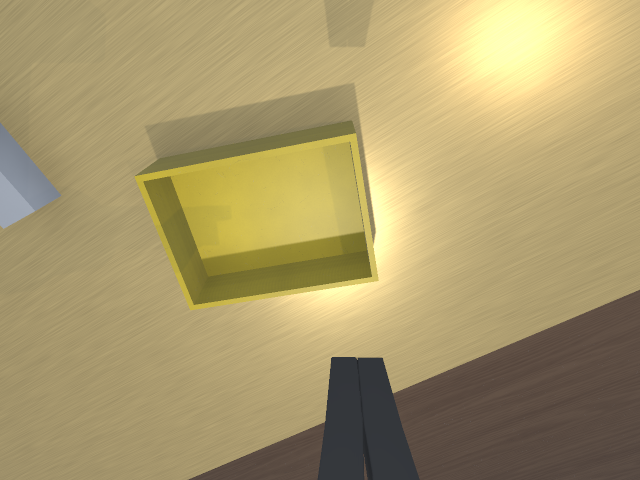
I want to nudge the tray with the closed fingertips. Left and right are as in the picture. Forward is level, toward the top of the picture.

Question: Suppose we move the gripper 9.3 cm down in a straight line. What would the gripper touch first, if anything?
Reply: Nothing
